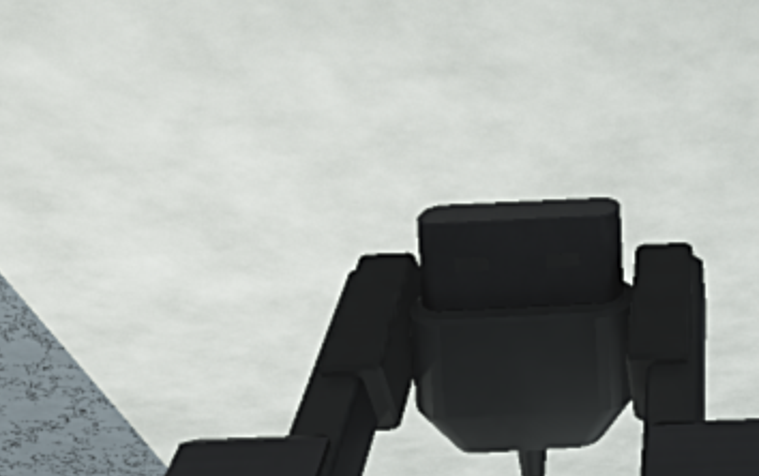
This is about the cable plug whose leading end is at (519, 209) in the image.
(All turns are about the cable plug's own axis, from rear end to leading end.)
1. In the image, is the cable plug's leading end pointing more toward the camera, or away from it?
toward
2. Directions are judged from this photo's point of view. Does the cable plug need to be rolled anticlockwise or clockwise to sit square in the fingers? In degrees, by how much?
clockwise, 2 degrees
